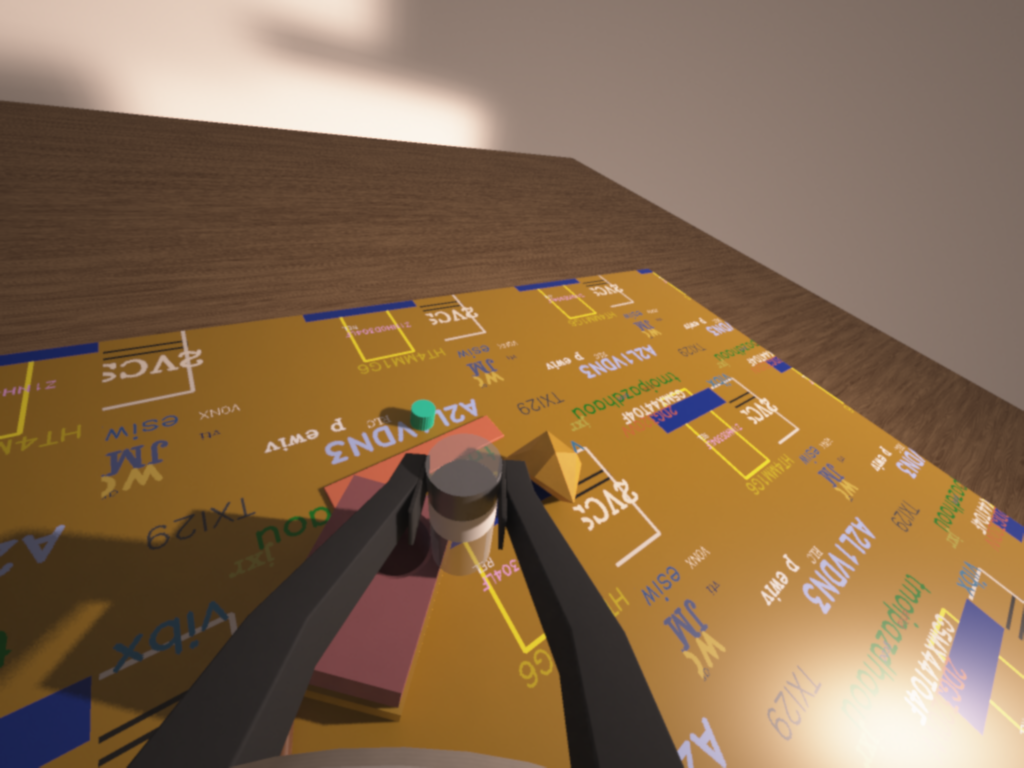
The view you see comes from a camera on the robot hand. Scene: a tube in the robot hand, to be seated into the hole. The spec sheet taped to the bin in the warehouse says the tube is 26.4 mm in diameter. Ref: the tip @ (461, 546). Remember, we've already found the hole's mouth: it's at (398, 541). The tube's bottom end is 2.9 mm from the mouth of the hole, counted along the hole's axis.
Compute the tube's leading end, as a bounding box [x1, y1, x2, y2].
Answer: [434, 522, 487, 573]
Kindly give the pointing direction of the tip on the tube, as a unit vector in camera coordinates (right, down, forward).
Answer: [-0.10, 0.74, 0.67]
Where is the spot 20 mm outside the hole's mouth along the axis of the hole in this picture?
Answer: (400, 520)
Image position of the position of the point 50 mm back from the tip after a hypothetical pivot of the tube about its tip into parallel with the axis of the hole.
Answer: (480, 488)
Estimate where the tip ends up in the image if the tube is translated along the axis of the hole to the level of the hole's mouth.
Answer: (460, 549)
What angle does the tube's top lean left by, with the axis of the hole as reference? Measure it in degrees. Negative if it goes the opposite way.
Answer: +7.4
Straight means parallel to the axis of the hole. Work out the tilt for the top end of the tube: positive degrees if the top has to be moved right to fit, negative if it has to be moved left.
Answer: +7.4°
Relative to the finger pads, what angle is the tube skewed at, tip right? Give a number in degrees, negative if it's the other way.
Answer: 0.0
